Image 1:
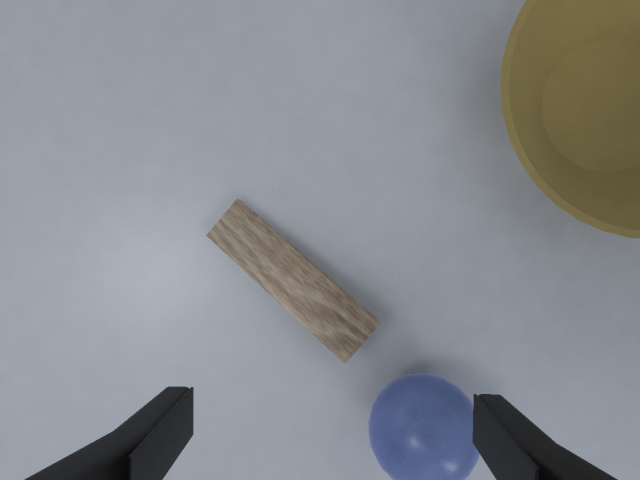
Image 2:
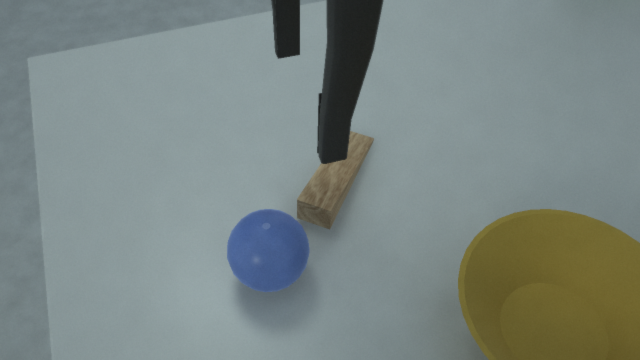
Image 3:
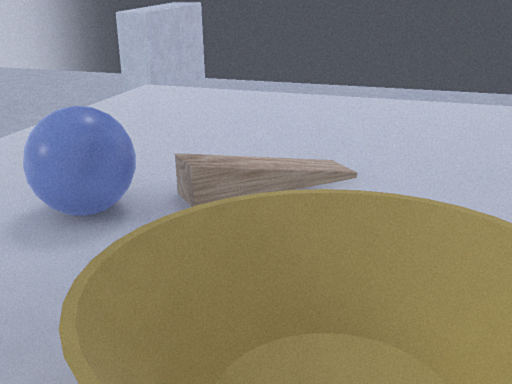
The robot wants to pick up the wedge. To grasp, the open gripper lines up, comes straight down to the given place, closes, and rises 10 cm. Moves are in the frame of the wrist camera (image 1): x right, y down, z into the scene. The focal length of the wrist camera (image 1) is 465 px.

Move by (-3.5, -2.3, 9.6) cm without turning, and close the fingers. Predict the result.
A finger hits the wedge on the way in.
